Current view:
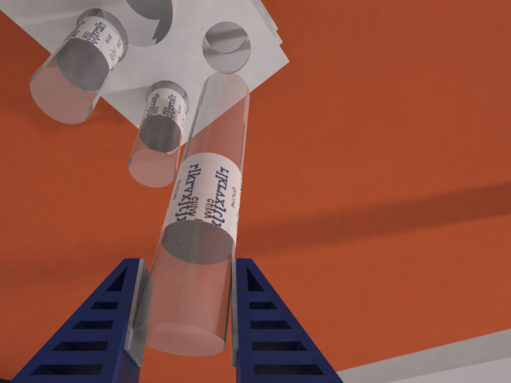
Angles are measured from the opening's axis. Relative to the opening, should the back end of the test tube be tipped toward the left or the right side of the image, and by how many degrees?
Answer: Toward the right side, 6 degrees

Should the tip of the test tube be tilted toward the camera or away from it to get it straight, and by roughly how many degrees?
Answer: Away from the camera, 2°

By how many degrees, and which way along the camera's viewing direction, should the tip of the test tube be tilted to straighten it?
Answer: 2° away from the camera

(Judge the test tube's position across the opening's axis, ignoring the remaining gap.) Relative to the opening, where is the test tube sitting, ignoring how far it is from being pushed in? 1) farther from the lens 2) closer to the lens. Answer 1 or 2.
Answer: 1

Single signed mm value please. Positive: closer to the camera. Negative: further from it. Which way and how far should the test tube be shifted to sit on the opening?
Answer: 6

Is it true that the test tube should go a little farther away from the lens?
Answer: No
